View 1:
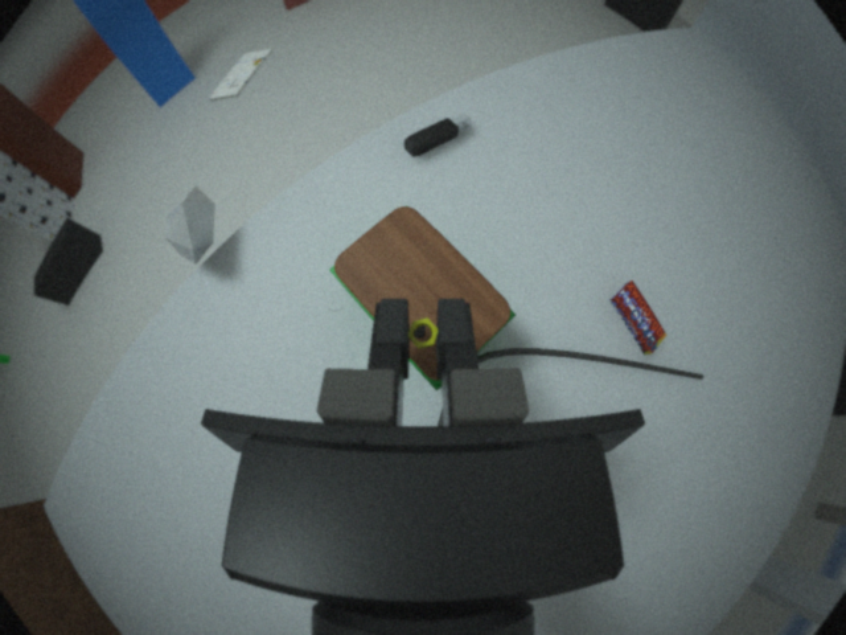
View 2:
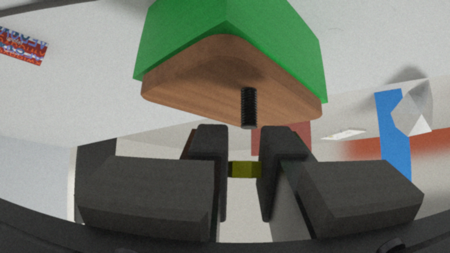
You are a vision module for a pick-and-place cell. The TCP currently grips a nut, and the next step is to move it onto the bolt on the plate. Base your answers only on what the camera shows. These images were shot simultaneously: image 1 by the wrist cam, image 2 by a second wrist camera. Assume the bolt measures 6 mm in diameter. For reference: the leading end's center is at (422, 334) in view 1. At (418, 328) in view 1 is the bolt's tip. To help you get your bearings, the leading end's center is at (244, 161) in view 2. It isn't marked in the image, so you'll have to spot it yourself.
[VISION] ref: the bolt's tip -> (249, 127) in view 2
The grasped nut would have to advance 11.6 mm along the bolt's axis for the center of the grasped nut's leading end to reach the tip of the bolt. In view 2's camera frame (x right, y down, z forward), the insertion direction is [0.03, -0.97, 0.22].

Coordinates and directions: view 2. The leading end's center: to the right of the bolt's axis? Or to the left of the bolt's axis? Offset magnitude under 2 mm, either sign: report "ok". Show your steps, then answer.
Leading end at (244, 161), bolt at (249, 127)
Gap along the axis ≈ 11.6 mm
Pushed straight on, it lands at (244, 124)
Its miss has a component of 4.3 px to the left
Scale that way ≈ 3.05 px/mm
Offset = 4.3 / 3.05 = 1.4 mm
Final answer: ok

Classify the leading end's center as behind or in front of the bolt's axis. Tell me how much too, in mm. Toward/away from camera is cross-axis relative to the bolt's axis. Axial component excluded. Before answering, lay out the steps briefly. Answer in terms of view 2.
Leading end at (244, 161), bolt at (249, 127)
Gap along the axis ≈ 11.6 mm
Pushed straight on, it lands at (244, 124)
Its miss has a component of 2.9 px toward the viewer
Scale that way ≈ 0.68 px/mm
Offset = 2.9 / 0.68 = 4.3 mm
Final answer: In front, 4.3 mm
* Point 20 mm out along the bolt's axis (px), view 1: (417, 320)
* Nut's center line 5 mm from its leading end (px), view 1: (423, 332)
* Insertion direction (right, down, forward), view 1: [0.00, 0.17, 0.98]
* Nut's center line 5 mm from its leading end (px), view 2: (243, 177)
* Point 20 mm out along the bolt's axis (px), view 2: (248, 187)
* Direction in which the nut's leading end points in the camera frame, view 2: [0.03, -0.98, 0.19]
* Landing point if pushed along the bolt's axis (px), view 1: (422, 338)
